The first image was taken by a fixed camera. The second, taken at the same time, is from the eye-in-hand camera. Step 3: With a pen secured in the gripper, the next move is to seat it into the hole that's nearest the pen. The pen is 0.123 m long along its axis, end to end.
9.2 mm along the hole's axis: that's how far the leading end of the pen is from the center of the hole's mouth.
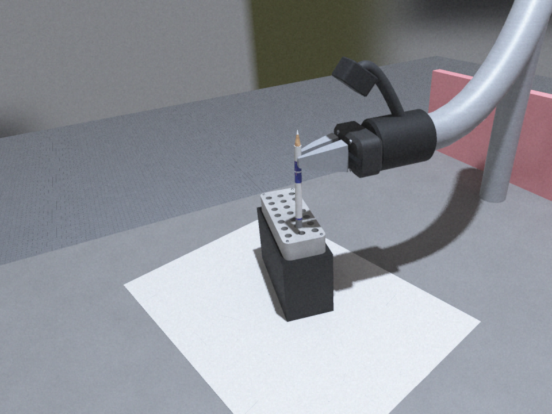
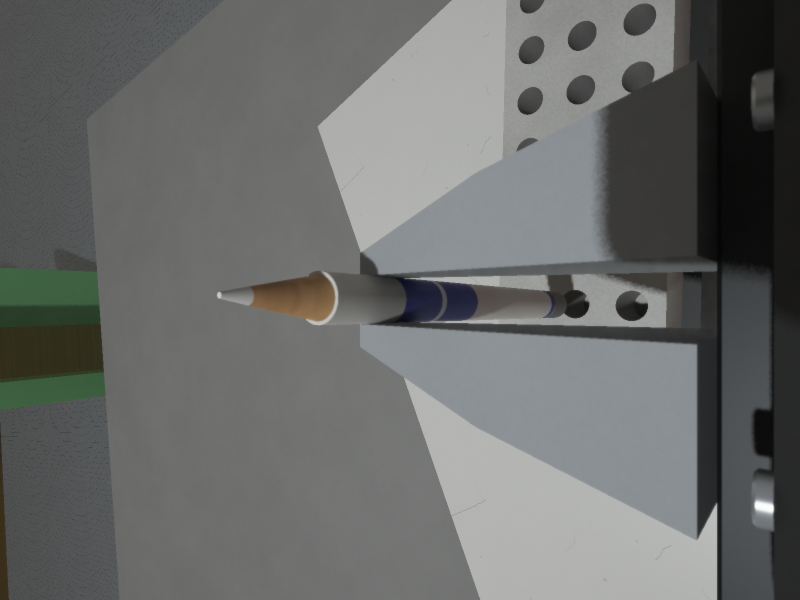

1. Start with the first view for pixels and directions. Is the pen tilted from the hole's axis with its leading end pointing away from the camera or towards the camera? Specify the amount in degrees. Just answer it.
1.5 deg towards
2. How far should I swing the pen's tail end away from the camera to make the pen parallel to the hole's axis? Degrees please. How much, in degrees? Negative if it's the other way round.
-1.5
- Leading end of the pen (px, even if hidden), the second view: [554, 304]
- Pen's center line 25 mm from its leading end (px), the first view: [298, 209]
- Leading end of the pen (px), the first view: [298, 227]
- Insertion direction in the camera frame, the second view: [0.61, 0.00, 0.79]
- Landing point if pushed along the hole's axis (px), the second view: [565, 304]
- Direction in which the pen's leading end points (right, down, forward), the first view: [0.04, 0.88, 0.47]
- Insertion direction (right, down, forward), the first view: [0.07, 0.87, 0.49]
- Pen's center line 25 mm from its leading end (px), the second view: [524, 303]
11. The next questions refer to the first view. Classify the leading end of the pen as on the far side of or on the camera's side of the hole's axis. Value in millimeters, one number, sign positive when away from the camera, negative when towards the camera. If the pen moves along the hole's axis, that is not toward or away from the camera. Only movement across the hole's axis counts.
-1.1
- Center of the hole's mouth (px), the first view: [301, 232]
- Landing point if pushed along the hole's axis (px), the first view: [299, 233]
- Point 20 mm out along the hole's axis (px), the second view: [551, 304]
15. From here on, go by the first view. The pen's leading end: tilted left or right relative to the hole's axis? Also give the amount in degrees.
1.9 deg left
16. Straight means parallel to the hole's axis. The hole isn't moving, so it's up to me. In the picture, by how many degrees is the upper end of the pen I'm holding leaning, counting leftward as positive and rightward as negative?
-1.9°
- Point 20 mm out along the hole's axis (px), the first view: [301, 219]
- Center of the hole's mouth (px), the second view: [574, 304]
